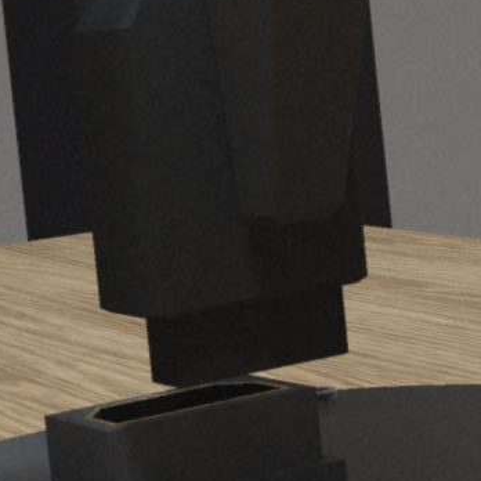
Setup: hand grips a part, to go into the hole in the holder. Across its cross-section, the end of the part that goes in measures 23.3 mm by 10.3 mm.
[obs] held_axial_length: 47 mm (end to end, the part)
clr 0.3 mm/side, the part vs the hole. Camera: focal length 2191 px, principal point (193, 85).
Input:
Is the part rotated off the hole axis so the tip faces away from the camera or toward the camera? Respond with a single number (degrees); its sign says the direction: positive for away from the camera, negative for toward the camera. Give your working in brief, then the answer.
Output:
If it were straight, the part would be seen about 80° from end-on
It's seen about 80° from end-on
Its back end leans 80 - 80 = 0°
Answer: 0
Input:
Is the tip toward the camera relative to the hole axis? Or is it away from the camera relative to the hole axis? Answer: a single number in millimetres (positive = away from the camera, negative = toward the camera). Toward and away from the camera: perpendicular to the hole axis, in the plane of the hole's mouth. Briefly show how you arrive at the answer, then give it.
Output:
Tip at (242, 366), hole at (179, 401)
Gap along the axis ≈ 6.1 mm
Pushed straight in, it lands at (248, 417)
Its miss has a component of 23.9 px toward the camera
Scale that way ≈ 1.56 px/mm
Offset = 23.9 / 1.56 = 15.3 mm
Answer: -15.3
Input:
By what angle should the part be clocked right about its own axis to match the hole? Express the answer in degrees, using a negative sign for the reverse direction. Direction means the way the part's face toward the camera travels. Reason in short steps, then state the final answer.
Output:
Across its tip, its midline runs from (156, 384) to (324, 349)
Matched to the hole, that would run from (156, 384) to (324, 349)
So it's rolled about 0°
Answer: 0
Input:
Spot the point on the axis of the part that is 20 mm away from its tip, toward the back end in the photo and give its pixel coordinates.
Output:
(225, 197)
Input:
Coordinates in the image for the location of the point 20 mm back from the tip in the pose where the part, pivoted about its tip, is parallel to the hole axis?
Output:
(224, 197)
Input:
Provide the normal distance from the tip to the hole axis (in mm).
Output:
17.3 mm
